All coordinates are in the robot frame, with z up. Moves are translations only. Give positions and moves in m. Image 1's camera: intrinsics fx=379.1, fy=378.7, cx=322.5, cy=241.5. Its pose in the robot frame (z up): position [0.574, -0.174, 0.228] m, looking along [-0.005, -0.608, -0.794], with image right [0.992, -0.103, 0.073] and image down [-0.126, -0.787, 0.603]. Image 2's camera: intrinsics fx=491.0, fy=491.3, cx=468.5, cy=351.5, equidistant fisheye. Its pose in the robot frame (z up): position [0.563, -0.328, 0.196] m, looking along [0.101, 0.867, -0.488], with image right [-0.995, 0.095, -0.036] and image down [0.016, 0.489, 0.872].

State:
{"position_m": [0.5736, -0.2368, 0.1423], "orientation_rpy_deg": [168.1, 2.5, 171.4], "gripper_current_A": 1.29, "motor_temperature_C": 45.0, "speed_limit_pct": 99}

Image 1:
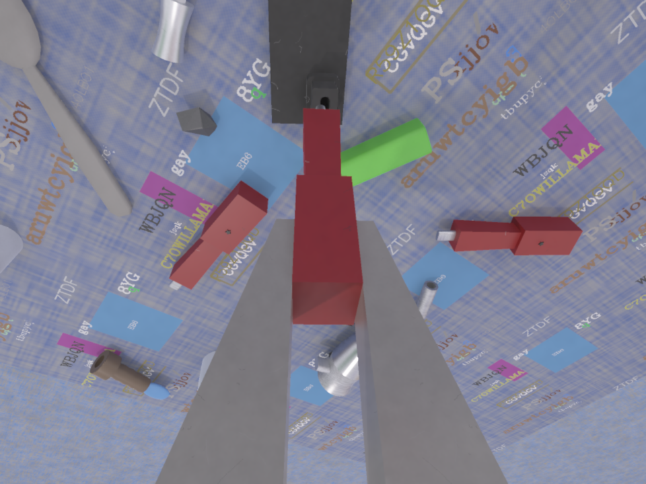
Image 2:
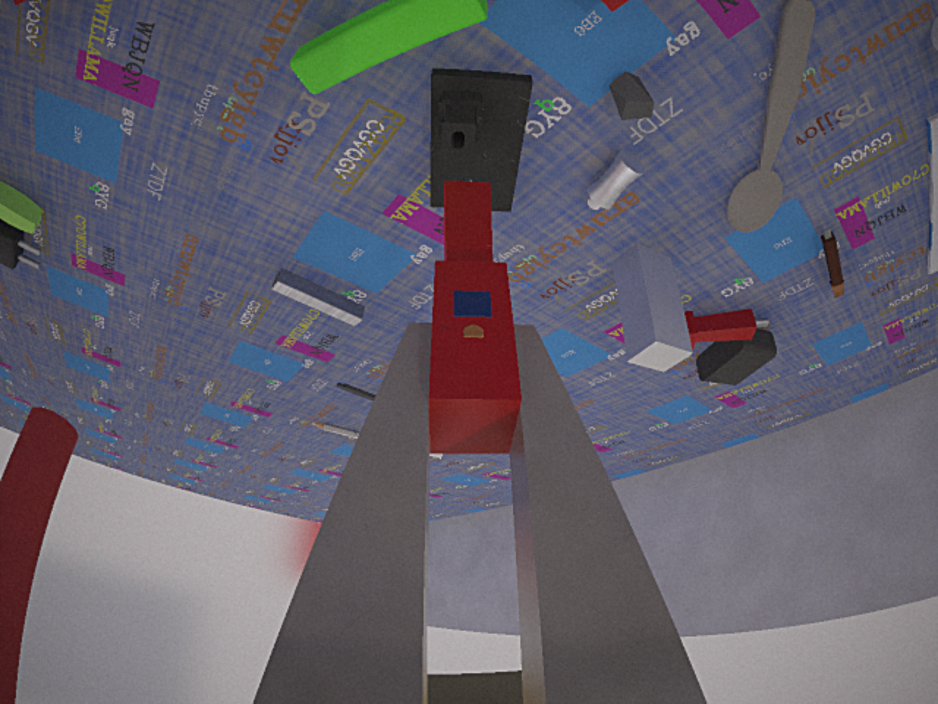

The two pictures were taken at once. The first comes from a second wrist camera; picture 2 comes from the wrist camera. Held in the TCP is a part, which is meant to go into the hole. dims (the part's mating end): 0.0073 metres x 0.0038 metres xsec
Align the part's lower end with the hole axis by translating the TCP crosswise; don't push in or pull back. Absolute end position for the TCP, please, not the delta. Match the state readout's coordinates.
[0.5766, -0.2407, 0.1423]
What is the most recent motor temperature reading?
45.0 C
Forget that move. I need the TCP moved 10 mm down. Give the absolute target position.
[0.5736, -0.2368, 0.1323]
